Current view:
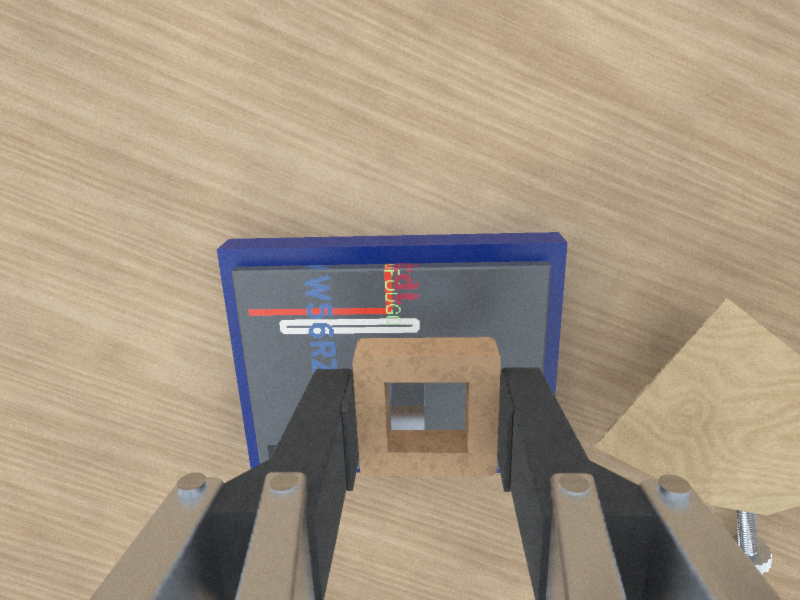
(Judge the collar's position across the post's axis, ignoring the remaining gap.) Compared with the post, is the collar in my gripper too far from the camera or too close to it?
It's too close to the camera.

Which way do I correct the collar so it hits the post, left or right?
left

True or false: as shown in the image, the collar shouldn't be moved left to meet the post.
False
